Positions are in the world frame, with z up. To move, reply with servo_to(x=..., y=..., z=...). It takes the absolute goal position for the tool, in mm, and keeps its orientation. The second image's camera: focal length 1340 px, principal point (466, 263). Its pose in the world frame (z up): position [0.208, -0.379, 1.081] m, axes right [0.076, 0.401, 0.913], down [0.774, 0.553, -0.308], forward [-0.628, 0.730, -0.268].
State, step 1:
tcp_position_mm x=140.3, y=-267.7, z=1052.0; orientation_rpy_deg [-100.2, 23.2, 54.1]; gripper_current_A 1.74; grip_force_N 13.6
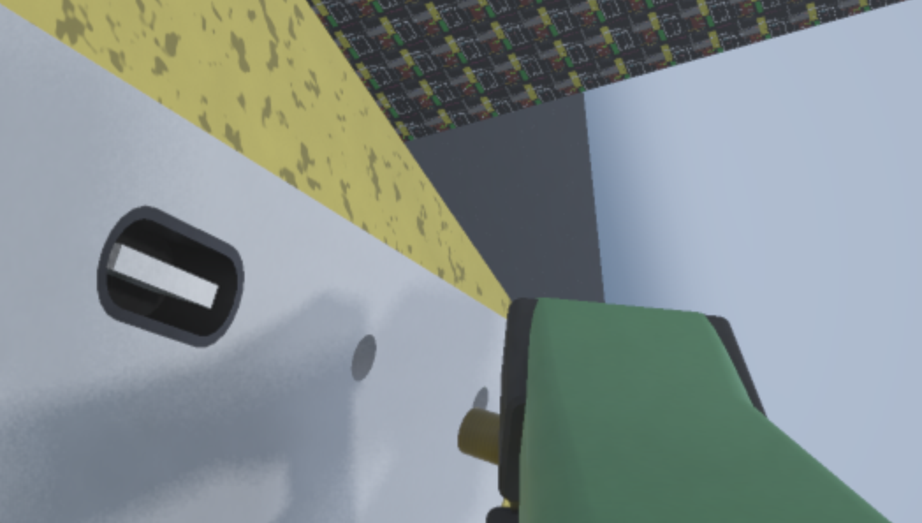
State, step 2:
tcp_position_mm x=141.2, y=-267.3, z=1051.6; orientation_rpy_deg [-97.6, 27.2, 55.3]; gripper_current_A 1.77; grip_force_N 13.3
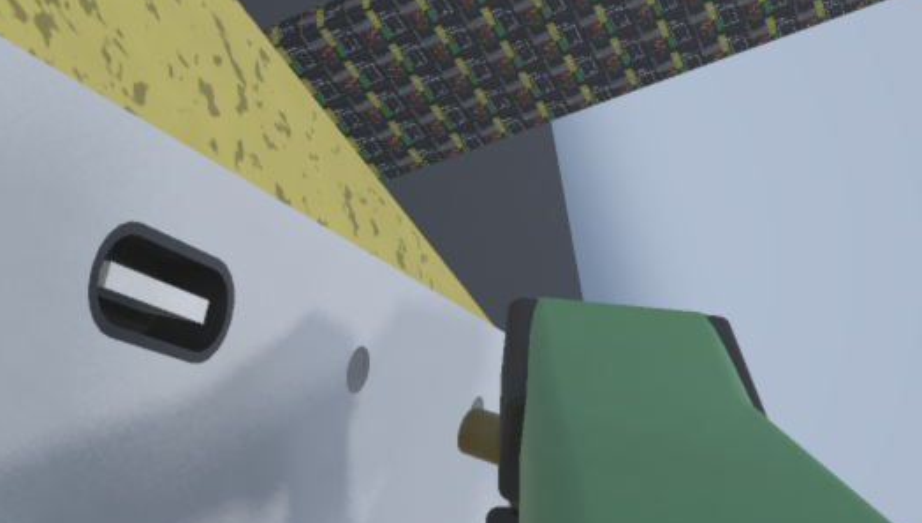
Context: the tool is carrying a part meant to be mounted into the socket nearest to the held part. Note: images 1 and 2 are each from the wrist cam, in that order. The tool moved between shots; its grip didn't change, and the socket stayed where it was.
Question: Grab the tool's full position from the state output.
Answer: x=141.2, y=-267.3, z=1051.6

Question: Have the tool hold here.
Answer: servo_to(x=141.2, y=-267.3, z=1051.6)
